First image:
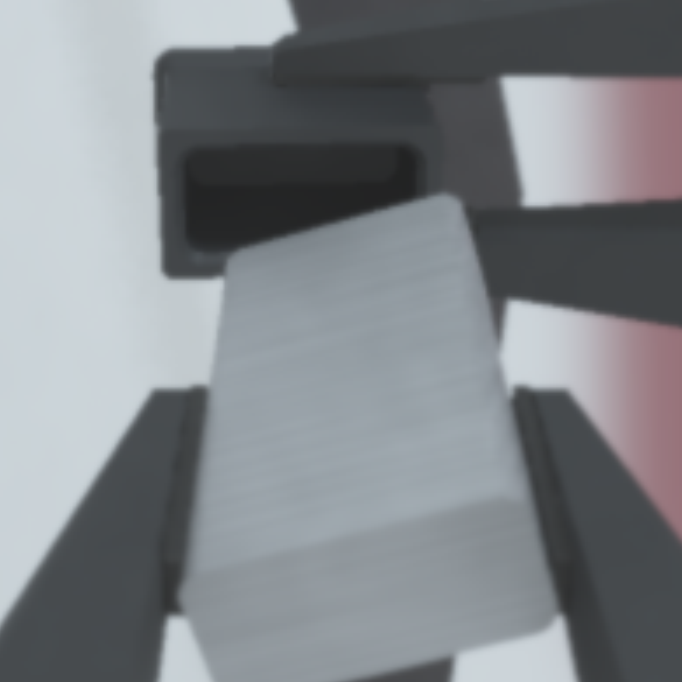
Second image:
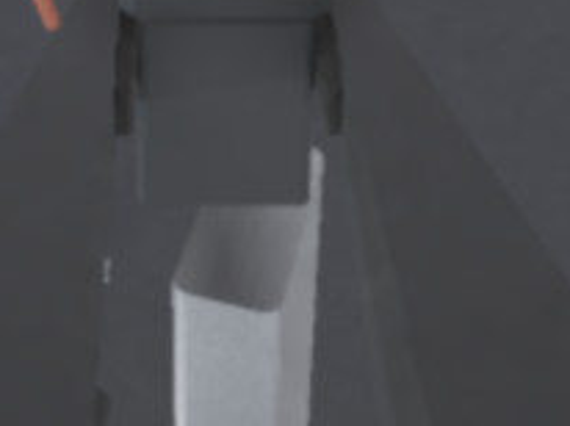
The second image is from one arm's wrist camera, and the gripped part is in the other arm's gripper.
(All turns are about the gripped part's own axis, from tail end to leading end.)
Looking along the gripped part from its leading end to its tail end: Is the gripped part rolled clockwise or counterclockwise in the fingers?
Clockwise
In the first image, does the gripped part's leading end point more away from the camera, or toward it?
Away
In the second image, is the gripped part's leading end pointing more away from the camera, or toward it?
Toward
